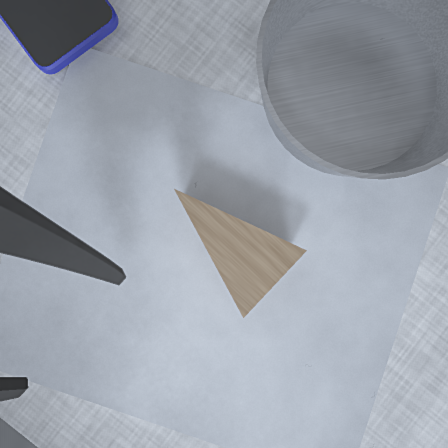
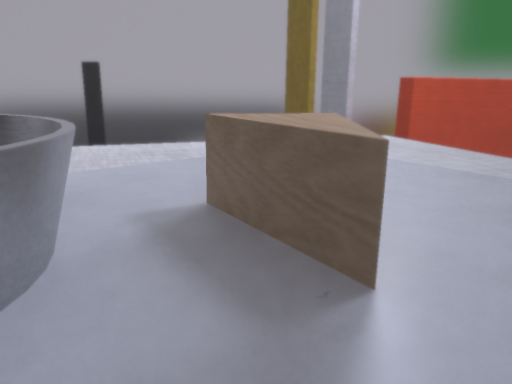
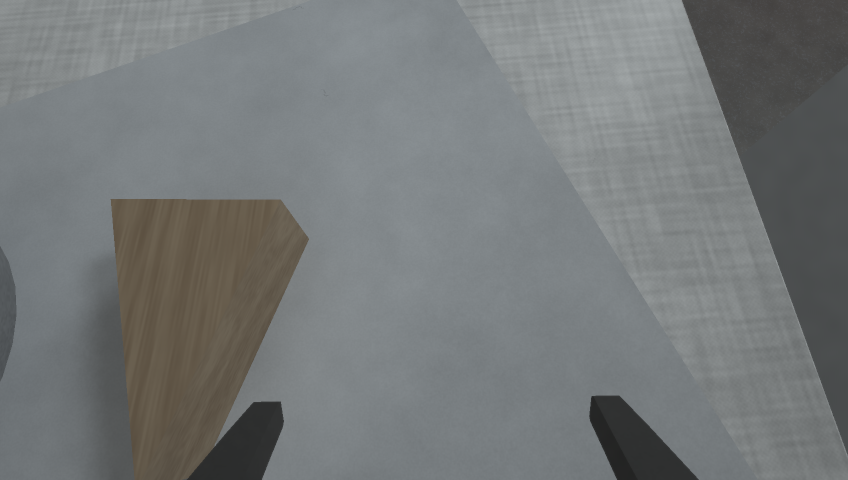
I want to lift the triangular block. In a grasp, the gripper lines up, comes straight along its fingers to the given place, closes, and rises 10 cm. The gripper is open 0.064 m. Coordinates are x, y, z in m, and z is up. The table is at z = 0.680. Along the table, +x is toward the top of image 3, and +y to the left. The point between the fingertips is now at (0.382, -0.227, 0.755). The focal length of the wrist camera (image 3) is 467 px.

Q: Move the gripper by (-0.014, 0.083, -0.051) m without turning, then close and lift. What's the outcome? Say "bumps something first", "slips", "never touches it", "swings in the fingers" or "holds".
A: holds

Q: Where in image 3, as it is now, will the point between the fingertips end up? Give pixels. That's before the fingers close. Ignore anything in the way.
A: (162, 457)

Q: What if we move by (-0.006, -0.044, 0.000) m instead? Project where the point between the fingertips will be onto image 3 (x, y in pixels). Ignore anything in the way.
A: (654, 442)

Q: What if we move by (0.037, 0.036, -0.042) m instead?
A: (324, 287)

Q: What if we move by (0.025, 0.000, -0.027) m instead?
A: (434, 316)
